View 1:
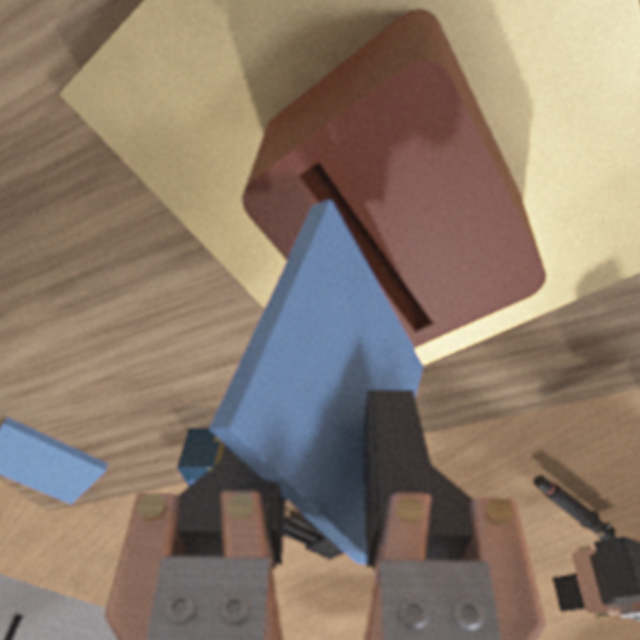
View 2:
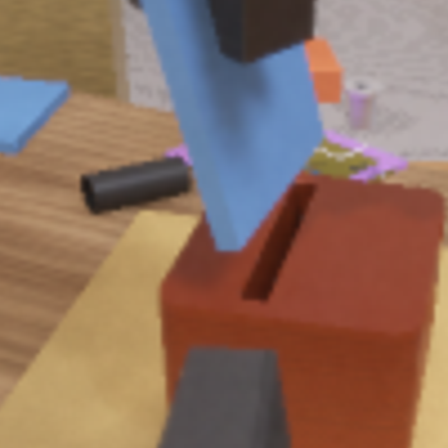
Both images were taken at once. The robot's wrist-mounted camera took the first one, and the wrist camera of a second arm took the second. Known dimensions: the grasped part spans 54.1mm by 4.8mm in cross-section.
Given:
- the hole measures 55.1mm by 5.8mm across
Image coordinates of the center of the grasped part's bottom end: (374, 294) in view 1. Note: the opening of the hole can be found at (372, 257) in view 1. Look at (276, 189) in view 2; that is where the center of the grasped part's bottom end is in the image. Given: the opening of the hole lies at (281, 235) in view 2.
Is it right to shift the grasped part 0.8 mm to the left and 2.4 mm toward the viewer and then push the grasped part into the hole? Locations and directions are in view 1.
No. Swing the grasped part's rear end 12° to the right and 8° toward the viewer, pivoting on its leading end. Turn it 7° anticlockwise, as seen from its rear end. Then make that move, and guide it straight in.

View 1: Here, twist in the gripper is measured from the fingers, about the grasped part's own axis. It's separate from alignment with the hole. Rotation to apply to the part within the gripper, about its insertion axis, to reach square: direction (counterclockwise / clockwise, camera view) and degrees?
clockwise, 30°

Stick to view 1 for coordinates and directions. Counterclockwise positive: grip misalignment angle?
+30°
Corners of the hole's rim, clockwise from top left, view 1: (298, 176), (318, 162), (433, 324), (415, 332)
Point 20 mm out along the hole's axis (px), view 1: (371, 306)
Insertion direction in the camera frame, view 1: [0.09, -0.76, 0.65]
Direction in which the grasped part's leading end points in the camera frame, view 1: [0.28, -0.81, 0.51]
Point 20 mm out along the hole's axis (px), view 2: (282, 151)
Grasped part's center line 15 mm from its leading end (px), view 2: (258, 122)
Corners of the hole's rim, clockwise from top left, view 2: (293, 181), (317, 184), (266, 301), (238, 297)
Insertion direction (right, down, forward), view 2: [-0.08, 0.79, 0.60]
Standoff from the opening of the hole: 12.2 mm
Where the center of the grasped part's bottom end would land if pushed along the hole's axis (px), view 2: (276, 240)
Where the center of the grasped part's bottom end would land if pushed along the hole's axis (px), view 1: (375, 265)
